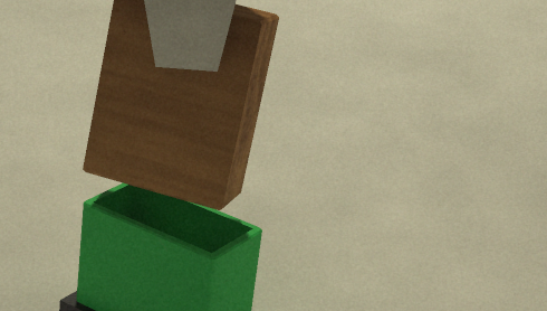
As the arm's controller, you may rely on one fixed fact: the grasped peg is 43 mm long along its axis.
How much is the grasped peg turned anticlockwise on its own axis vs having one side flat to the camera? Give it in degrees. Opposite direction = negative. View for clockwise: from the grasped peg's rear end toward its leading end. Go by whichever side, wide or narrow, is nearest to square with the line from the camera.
-15
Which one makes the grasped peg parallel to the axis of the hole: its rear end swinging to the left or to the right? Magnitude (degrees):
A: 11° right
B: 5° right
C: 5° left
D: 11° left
C
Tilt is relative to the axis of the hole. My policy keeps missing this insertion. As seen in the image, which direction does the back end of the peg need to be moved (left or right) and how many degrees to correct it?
Left, 5 degrees
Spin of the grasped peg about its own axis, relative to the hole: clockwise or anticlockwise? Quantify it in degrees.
anticlockwise, 17°
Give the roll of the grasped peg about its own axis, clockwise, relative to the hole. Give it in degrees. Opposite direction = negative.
-17
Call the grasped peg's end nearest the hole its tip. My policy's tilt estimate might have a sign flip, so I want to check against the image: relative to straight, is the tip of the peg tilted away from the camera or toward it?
The tip is tilted toward the camera.
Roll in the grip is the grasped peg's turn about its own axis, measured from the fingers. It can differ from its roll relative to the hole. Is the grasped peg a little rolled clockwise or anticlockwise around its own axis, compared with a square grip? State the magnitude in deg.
clockwise, 16°
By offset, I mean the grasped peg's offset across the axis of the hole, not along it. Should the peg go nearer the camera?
Yes
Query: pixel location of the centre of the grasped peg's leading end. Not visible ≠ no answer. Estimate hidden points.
(162,184)
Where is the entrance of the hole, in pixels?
(172,215)
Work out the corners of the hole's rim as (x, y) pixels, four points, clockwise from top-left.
(92,202), (136,180), (253,228), (211,253)
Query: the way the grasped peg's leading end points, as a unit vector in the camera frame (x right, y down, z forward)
[-0.20, 0.94, 0.27]
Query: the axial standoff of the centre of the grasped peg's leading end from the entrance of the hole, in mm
6.9 mm
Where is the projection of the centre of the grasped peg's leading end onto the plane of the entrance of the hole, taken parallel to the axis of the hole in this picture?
(159,210)
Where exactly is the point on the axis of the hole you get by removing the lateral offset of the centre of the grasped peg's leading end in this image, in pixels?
(175,188)
